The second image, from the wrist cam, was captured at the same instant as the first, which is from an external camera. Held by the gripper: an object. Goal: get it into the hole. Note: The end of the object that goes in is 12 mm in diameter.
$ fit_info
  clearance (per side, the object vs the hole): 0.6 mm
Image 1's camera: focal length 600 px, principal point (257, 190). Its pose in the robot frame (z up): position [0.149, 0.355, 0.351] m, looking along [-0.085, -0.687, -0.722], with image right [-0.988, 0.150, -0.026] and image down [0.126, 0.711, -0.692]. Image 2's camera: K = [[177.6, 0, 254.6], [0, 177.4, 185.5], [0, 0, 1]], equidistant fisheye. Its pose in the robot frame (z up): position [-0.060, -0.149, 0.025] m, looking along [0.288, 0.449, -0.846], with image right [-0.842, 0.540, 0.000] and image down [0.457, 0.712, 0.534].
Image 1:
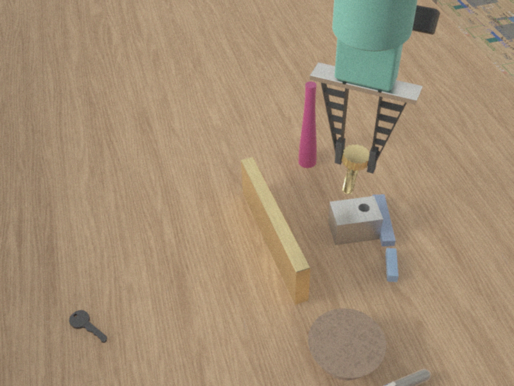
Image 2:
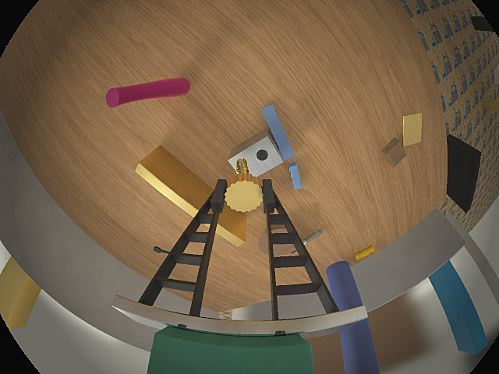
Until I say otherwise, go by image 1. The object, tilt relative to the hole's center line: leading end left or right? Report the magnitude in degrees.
5° left
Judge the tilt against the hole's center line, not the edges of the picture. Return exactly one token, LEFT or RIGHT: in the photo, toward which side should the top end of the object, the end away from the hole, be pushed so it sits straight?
LEFT
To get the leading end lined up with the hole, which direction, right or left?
Right
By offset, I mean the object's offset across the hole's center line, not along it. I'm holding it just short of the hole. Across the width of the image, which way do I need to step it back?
To the right.
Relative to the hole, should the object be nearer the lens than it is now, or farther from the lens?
Nearer
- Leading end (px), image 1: (347, 190)
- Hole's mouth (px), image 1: (364, 207)
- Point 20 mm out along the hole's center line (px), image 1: (365, 195)
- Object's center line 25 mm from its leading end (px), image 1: (351, 175)
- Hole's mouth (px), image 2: (262, 155)
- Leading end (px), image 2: (242, 163)
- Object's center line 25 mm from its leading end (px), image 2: (242, 175)
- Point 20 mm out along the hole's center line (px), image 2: (262, 162)
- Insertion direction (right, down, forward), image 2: [0.00, -0.53, 0.85]
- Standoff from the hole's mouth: 20 mm
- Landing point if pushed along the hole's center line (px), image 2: (243, 155)
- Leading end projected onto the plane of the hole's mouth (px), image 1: (346, 202)
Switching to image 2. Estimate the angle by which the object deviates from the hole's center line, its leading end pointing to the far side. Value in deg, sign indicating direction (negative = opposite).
0
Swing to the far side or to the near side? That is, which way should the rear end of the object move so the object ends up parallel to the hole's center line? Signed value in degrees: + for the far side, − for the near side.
0
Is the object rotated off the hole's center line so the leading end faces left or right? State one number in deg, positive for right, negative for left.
-5
